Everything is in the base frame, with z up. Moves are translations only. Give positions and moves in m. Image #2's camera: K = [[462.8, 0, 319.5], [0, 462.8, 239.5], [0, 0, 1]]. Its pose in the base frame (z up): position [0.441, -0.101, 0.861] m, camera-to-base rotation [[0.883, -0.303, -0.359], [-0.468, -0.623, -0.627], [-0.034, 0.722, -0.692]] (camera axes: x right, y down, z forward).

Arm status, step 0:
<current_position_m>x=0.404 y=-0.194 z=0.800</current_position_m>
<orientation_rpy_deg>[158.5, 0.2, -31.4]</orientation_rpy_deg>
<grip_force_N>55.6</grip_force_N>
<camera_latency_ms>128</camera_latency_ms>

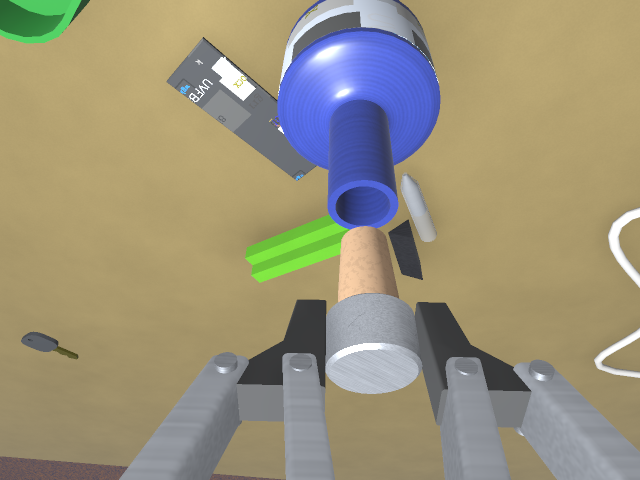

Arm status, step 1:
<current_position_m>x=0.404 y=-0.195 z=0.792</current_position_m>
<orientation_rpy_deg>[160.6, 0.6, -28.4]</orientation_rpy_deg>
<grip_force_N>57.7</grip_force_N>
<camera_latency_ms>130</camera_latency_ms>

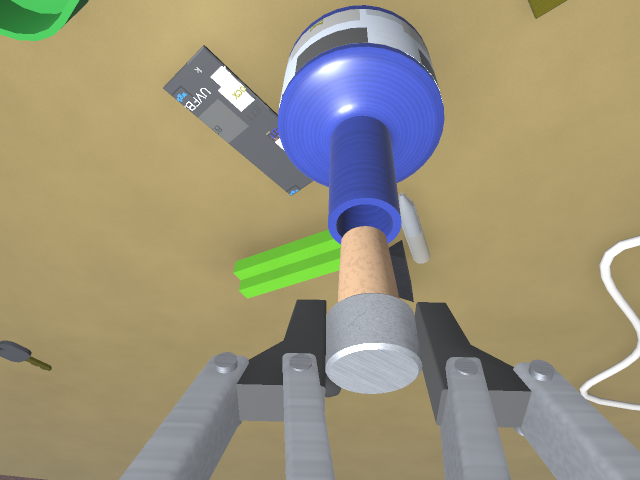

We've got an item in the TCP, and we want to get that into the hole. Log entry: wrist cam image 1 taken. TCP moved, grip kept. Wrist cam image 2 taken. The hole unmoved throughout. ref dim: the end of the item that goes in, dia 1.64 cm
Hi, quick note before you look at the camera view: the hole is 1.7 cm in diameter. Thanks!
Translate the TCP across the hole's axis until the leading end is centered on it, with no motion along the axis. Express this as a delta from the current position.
x=0.002 y=0.004 z=0.000
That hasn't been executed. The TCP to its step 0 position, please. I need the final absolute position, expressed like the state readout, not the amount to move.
x=0.404 y=-0.194 z=0.800
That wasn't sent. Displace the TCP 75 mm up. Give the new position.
x=0.404 y=-0.195 z=0.867
